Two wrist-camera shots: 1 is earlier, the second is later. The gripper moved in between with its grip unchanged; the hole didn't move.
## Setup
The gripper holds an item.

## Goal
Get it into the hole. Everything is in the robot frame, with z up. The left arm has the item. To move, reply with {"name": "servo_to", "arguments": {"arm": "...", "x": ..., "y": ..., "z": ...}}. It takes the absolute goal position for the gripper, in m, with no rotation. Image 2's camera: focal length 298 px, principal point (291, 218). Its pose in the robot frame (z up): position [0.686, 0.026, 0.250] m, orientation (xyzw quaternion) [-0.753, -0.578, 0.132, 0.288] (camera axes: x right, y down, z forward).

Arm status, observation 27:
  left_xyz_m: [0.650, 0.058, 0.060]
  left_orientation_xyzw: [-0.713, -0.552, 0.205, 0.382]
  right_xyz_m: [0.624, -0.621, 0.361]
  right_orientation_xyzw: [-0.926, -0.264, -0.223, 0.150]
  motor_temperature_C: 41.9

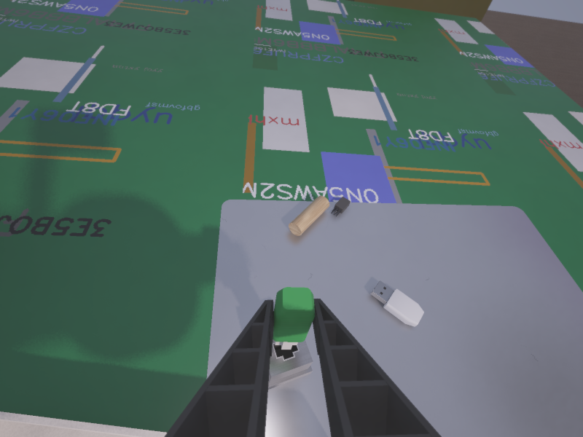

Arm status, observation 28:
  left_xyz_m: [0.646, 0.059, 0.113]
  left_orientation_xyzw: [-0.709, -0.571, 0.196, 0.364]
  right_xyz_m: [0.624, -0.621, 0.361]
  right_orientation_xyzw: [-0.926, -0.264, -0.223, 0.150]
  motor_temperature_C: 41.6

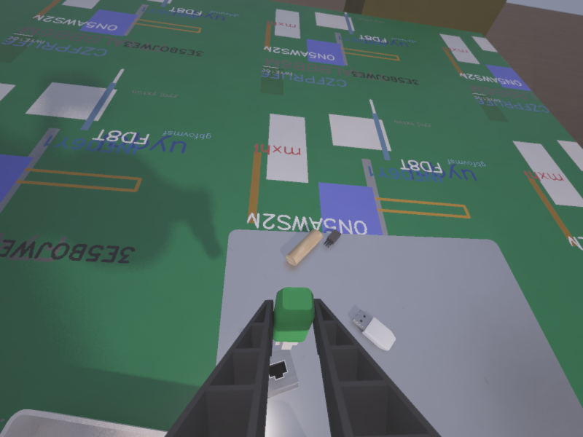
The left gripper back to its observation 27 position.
{"name": "servo_to", "arguments": {"arm": "left", "x": 0.650, "y": 0.058, "z": 0.060}}
